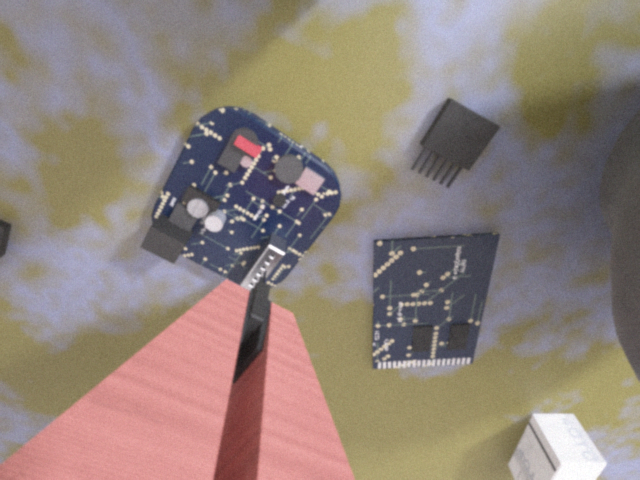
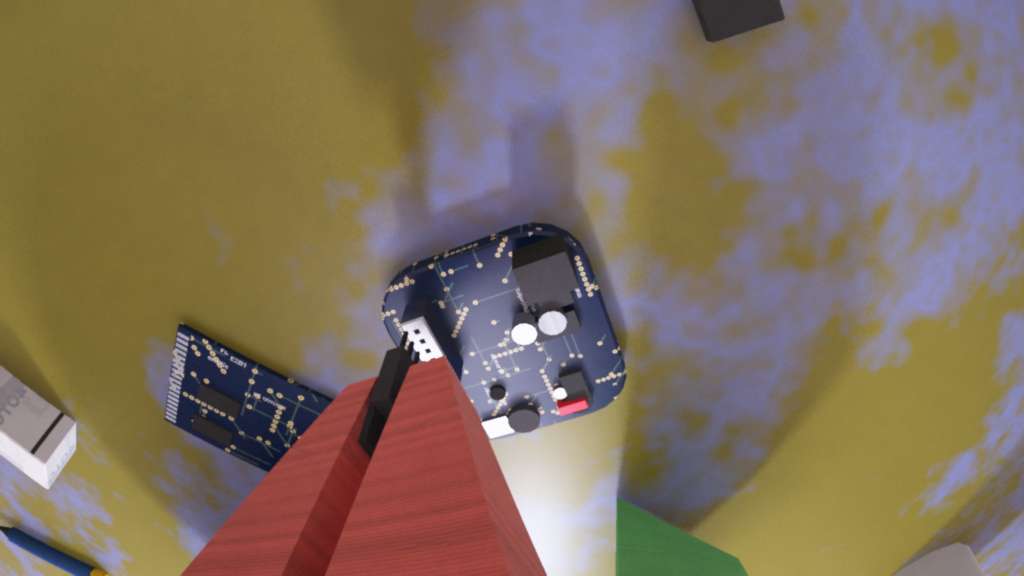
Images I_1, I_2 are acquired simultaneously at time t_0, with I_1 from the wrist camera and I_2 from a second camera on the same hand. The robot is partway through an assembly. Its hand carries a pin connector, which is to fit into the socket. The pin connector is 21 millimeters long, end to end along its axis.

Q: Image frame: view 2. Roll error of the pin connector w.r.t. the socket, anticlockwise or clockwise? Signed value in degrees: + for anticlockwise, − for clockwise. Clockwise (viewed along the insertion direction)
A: 0

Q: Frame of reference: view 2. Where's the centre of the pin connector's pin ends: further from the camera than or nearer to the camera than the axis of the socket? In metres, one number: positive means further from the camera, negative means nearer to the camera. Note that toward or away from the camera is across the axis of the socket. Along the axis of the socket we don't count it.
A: -0.002

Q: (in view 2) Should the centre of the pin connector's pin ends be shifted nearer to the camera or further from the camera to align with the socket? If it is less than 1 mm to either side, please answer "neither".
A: further

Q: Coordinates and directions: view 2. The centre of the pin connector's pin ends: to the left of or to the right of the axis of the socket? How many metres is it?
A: left, 0.002 m
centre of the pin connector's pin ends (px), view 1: (254, 286)
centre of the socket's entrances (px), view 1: (261, 270)
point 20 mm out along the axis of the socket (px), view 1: (250, 315)
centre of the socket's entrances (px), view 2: (430, 355)
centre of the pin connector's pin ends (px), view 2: (421, 357)
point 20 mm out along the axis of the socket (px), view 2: (416, 422)
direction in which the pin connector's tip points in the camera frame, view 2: [-0.01, -0.49, 0.87]
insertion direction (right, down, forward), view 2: [-0.01, -0.49, 0.87]
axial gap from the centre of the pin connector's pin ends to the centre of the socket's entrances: 0.004 m
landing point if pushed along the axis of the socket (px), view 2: (424, 344)
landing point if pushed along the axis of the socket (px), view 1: (256, 277)

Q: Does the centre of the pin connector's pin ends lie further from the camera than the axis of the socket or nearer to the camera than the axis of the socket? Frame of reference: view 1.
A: further
